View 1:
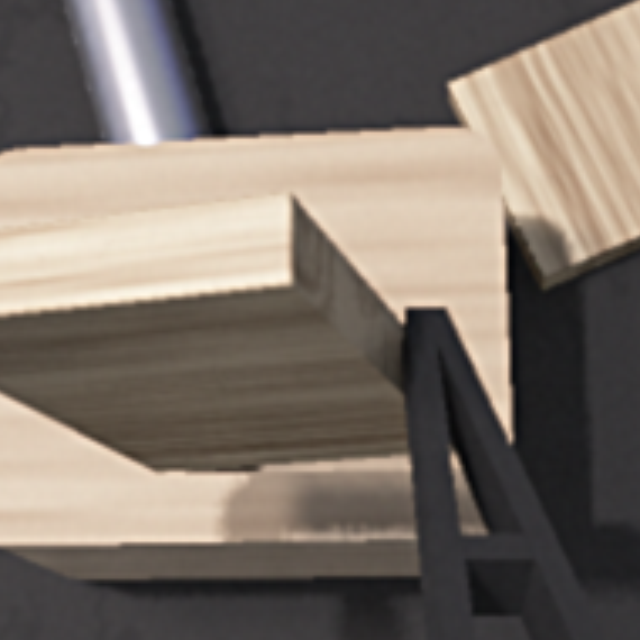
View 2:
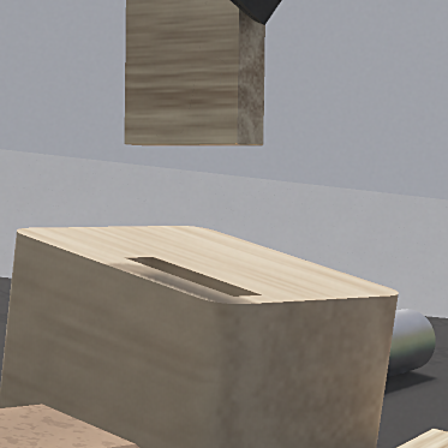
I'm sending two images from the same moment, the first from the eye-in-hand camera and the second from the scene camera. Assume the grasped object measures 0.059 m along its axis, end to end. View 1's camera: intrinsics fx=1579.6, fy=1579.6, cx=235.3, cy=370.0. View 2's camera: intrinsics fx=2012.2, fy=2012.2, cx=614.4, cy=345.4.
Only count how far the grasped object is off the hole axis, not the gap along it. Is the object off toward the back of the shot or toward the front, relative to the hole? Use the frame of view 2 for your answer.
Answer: Toward the front
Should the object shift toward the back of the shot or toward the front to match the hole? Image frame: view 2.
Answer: Toward the back
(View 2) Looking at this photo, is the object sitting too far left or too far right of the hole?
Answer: It's sitting too far left.
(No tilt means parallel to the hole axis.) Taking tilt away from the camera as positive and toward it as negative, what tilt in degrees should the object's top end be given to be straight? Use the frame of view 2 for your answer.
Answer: -9.4°
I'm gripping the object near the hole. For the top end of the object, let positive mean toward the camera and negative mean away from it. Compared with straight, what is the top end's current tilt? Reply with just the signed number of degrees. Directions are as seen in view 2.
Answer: -9.4
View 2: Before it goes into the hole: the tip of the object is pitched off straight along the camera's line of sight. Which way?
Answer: Toward the lens
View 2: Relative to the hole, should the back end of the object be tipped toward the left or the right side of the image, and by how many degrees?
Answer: Toward the right side, 6.1 degrees
